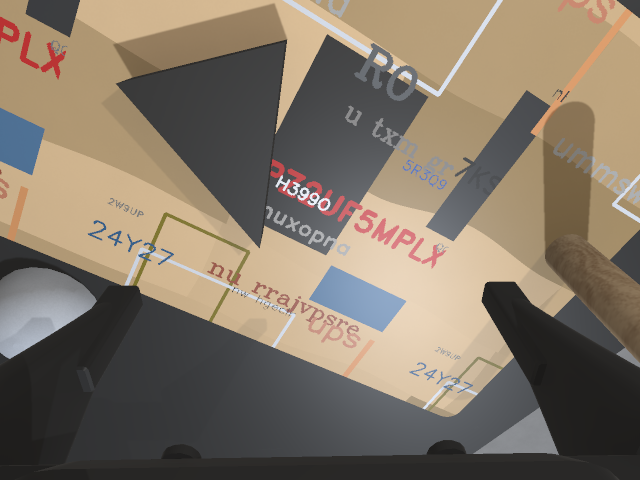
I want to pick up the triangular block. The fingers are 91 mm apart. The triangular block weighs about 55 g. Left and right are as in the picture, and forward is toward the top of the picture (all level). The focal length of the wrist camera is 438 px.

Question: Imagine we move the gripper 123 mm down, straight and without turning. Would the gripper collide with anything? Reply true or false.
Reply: true

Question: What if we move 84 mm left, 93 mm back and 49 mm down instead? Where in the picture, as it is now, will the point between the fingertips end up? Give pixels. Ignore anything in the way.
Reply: [130, 404]

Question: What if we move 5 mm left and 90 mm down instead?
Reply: [300, 179]
